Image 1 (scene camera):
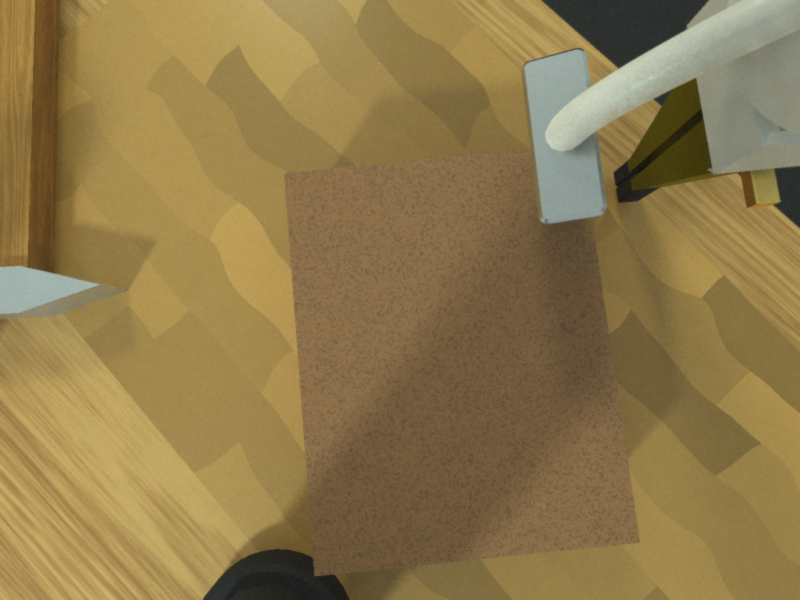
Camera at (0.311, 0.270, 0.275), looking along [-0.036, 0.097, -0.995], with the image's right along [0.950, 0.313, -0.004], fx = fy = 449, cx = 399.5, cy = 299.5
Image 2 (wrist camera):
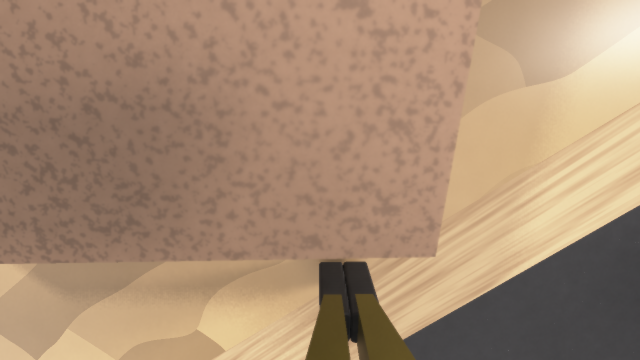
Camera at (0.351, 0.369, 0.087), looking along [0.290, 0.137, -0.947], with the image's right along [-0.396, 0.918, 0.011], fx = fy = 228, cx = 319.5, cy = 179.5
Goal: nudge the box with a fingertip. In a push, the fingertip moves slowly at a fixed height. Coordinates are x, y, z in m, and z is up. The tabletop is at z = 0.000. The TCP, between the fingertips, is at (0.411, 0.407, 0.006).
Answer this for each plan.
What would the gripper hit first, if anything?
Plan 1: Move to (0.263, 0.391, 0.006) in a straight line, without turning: The box
